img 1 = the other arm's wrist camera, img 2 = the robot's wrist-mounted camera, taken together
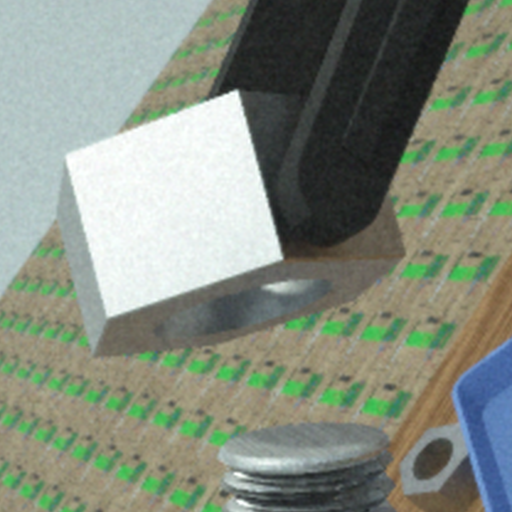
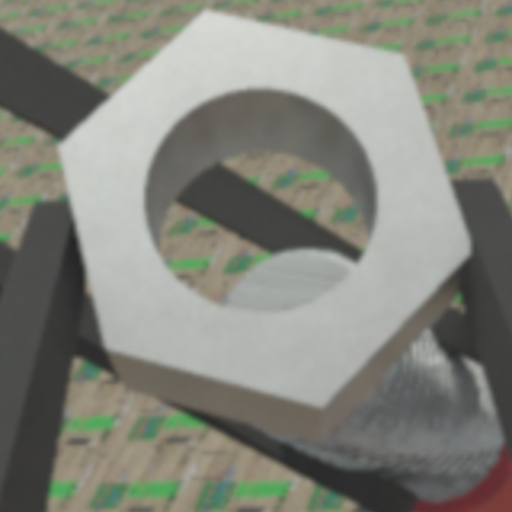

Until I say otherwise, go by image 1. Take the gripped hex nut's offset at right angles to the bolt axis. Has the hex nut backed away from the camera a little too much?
No
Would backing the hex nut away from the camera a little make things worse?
No
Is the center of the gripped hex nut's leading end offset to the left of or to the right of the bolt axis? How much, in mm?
5.4 mm left
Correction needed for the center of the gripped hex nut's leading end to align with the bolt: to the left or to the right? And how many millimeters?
5.4 mm right
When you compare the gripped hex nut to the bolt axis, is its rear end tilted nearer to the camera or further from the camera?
further
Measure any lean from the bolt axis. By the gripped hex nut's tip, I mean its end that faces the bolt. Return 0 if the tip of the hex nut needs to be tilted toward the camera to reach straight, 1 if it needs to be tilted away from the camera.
1
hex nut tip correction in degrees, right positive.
-10.5
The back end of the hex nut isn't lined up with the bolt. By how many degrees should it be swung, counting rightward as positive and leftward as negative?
+10.5°
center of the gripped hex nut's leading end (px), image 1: (244, 310)
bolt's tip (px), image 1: (303, 439)
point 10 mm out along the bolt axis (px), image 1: (297, 350)
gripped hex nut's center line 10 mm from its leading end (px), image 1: (220, 221)
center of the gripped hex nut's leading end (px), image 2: (263, 252)
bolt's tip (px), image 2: (298, 340)
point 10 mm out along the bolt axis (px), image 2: (263, 318)
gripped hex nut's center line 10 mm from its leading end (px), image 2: (261, 220)
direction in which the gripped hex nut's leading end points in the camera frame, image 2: [0.09, 0.45, 0.89]
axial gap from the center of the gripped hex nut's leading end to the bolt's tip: 15.0 mm
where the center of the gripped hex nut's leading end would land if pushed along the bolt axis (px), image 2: (314, 288)
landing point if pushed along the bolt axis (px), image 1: (255, 445)
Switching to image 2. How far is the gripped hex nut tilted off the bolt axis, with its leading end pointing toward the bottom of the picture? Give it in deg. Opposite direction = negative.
0.3
